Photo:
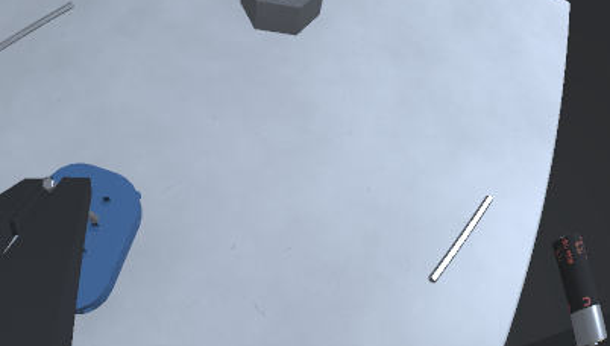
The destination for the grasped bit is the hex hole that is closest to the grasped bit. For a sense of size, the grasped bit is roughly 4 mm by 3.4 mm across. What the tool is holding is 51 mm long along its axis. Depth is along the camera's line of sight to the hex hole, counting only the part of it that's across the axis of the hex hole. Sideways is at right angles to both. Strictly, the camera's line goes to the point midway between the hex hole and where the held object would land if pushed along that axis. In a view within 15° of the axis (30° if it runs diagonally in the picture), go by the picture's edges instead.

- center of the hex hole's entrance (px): (93, 226)
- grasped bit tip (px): (94, 219)
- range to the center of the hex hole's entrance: 19.6 cm
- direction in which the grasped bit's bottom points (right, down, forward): [0.01, 0.36, 0.93]
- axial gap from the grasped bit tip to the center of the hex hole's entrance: 0.5 mm
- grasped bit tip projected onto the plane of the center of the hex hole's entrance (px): (94, 219)

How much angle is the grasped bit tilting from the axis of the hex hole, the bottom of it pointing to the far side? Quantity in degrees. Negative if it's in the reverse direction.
8.0

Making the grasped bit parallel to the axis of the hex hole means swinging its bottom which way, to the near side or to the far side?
near side

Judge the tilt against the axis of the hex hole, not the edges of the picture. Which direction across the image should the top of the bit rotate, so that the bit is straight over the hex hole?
Right

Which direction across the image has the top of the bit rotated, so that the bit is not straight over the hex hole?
Left

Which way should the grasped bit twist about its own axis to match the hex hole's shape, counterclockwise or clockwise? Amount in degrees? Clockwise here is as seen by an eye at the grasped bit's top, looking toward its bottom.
Hard to tell from this view: somewhere between 25.0° clockwise and 14.0° counterclockwise. I'd look again from closer, or from another side.

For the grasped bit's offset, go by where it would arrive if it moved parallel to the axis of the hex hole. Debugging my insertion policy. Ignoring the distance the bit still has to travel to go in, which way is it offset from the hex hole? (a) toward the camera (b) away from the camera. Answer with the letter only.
b

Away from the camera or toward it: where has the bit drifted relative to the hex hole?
Away from it

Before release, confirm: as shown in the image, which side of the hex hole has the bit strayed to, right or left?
Right
